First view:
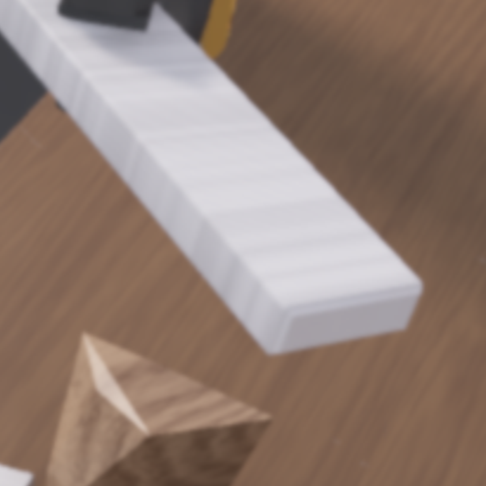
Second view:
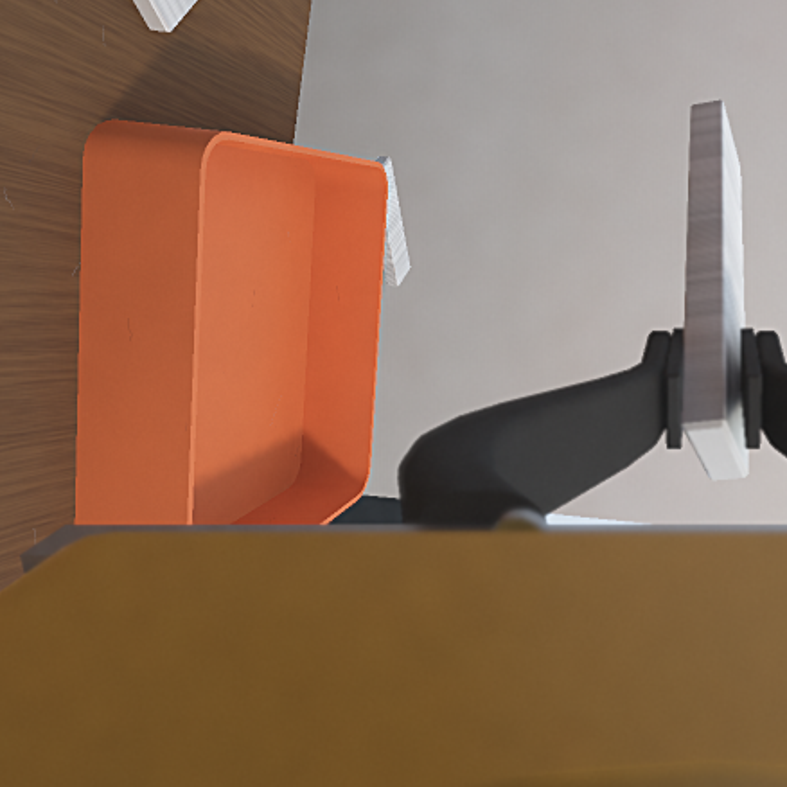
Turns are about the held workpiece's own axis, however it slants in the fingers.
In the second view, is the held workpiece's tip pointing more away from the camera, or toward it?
away

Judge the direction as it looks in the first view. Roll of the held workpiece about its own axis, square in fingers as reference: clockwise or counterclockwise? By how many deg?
12° clockwise
